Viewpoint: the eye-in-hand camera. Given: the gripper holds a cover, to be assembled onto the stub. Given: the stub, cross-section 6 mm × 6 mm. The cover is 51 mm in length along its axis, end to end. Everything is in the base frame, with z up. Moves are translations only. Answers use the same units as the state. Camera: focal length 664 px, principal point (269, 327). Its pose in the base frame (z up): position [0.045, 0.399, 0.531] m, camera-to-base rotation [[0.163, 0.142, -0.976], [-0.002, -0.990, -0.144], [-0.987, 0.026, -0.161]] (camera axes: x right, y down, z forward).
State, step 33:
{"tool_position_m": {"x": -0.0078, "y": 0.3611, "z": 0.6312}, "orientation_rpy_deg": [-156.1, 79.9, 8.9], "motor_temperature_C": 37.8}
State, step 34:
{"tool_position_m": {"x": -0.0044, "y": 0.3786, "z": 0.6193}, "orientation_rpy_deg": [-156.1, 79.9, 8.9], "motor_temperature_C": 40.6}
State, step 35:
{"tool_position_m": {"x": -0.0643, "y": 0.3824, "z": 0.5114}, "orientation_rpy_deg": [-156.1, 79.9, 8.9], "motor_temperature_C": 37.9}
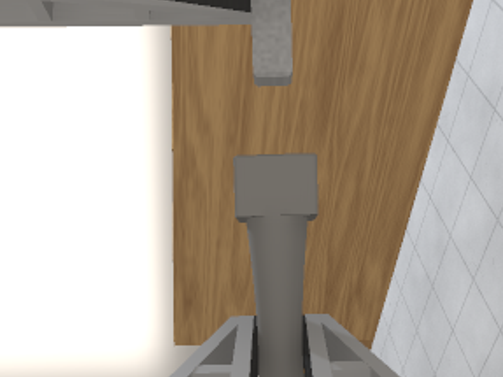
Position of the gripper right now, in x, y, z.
{"x": -0.0643, "y": 0.3824, "z": 0.5114}

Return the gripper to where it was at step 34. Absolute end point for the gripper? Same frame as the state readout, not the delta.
{"x": -0.0044, "y": 0.3786, "z": 0.6193}
